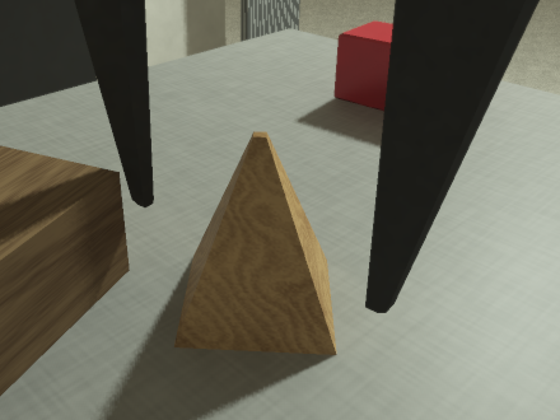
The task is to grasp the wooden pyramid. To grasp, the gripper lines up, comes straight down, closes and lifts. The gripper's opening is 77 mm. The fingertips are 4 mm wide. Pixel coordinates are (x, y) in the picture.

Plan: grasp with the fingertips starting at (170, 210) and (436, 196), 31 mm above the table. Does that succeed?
Yes.
